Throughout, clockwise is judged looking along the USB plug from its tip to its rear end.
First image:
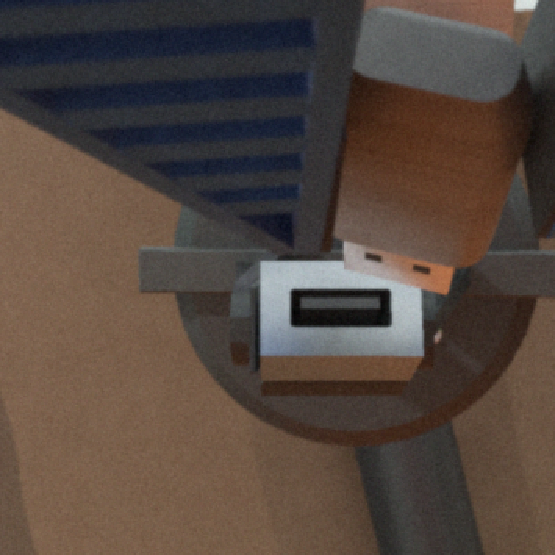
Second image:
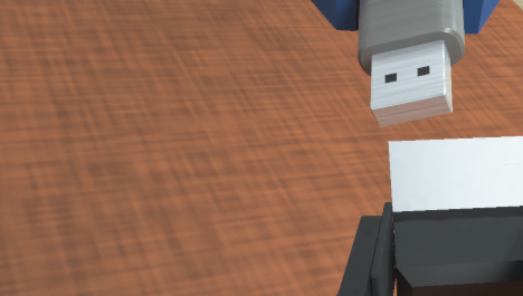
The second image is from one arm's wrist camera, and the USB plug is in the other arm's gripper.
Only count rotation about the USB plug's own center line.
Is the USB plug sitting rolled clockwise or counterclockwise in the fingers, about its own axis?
counterclockwise
